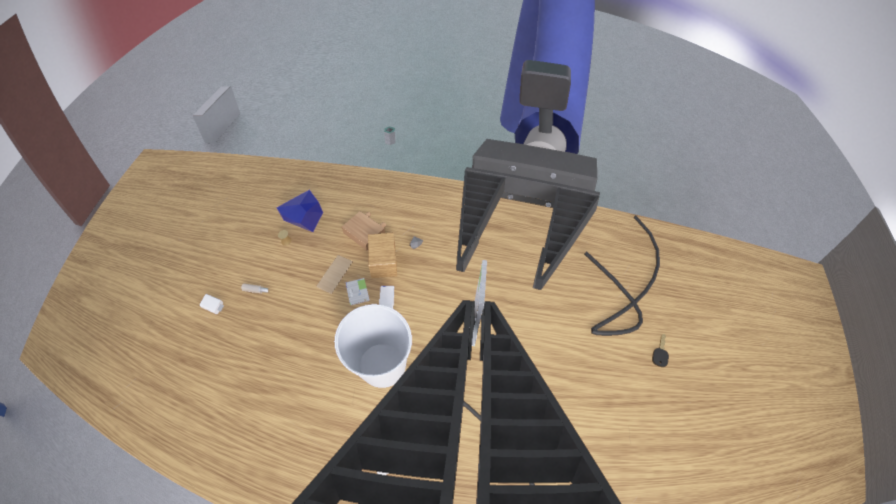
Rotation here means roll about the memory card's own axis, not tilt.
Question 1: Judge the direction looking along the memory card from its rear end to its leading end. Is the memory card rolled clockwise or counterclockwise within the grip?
clockwise
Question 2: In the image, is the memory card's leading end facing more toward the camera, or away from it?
away
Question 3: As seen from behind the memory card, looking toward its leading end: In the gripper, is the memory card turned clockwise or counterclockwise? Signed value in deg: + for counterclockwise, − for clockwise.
-7
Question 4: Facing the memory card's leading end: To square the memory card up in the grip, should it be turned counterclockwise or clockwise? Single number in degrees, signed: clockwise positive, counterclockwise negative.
7
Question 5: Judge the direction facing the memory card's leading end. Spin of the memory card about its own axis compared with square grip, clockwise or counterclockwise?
counterclockwise
